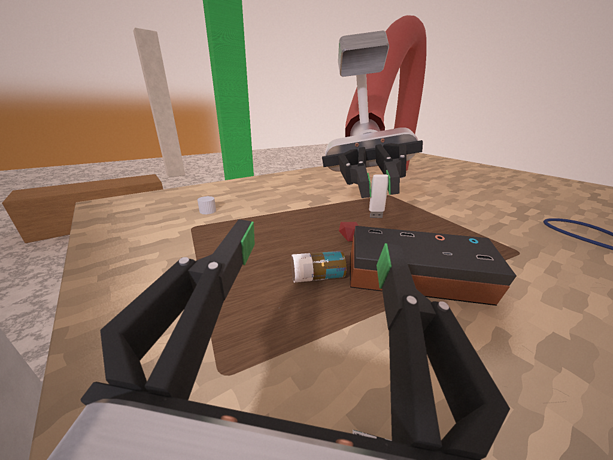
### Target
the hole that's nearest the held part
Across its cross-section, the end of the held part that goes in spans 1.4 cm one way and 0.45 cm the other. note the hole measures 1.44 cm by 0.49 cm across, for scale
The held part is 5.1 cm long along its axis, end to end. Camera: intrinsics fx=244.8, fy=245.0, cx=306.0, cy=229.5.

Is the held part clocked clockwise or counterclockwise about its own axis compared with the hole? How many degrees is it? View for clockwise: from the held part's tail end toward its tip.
Can't tell exactly from this view: probably between 7° clockwise and 30° counterclockwise. I'd look again from closer, or from another side.
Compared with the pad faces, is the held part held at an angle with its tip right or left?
Left
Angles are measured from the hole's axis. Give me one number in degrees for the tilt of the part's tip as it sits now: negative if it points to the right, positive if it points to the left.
-4°
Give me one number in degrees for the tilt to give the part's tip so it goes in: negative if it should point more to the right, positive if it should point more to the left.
+4°
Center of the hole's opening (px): [375, 231]
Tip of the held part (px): [375, 217]
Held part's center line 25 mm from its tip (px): [378, 197]
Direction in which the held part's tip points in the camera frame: [0.06, 0.82, 0.57]
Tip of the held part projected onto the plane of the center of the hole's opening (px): [372, 233]
